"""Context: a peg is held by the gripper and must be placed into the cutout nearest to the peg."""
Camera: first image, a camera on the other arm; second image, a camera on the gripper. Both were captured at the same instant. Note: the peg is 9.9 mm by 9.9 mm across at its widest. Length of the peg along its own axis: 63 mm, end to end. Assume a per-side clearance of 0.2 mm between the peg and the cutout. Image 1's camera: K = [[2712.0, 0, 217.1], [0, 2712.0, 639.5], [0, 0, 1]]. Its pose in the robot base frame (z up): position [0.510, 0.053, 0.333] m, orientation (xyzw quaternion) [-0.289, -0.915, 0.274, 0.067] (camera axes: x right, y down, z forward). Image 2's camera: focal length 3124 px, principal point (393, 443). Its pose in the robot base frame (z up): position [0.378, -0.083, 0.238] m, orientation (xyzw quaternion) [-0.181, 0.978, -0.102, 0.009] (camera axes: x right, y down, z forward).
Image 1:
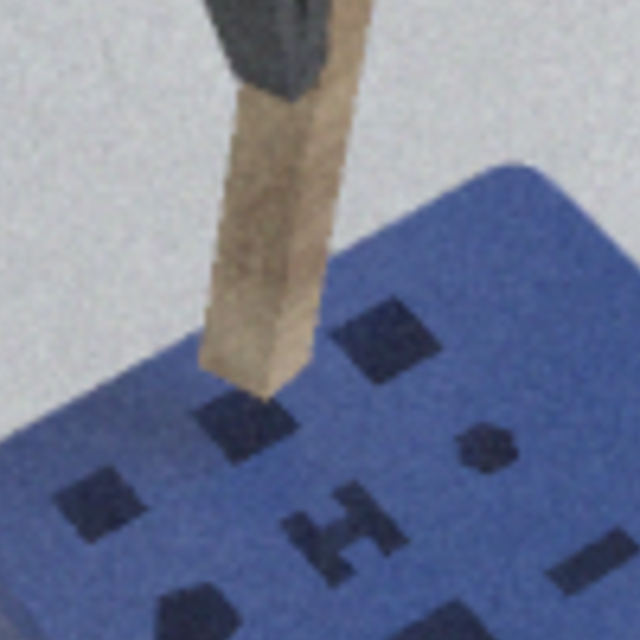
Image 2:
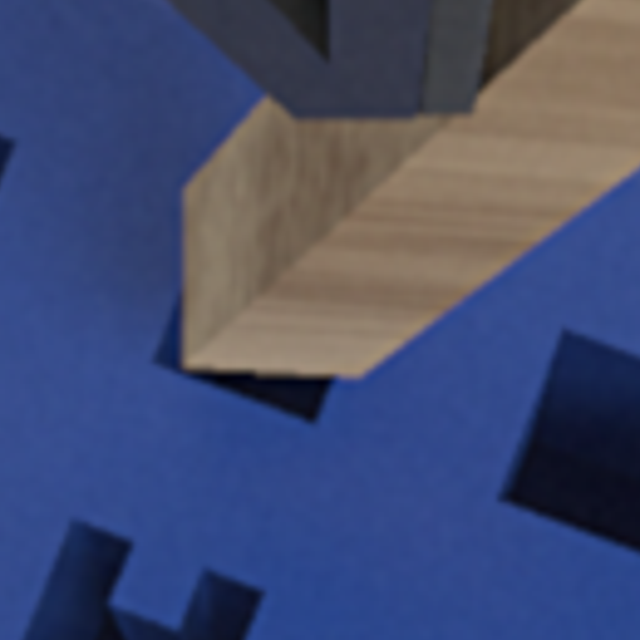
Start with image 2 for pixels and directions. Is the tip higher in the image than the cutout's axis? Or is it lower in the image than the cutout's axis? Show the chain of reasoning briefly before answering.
Tip at (271, 283), cutout at (265, 314)
Gap along the axis ≈ 11.5 mm
Pushed straight in, it lands at (275, 333)
Its miss has a component of 19.3 px toward the bottom of the picture
Scale that way ≈ 16.61 px/mm
Offset = 19.3 / 16.61 = 1.2 mm
Final answer: lower

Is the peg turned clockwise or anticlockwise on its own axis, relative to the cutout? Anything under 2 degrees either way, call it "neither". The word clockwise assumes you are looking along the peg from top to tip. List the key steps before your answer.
Across its tip, its midline runs from (270, 196) to (272, 371)
Matched to the cutout, that would run from (302, 205) to (239, 363)
So it's rolled about 22° anticlockwise
Final answer: anticlockwise

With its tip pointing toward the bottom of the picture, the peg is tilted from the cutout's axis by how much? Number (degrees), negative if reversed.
+1
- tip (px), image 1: (253, 364)
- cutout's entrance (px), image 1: (245, 420)
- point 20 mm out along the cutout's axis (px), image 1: (240, 319)
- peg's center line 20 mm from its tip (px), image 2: (383, 180)
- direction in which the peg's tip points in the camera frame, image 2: [-0.31, 0.20, 0.93]
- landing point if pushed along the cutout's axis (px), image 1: (255, 421)
